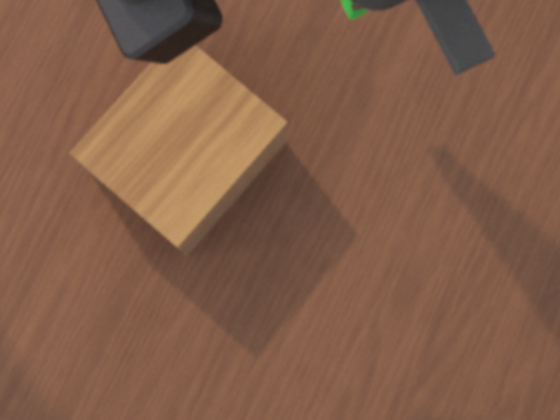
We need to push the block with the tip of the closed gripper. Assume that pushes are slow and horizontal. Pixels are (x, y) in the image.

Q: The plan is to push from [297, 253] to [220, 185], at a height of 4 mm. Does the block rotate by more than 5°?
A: No.
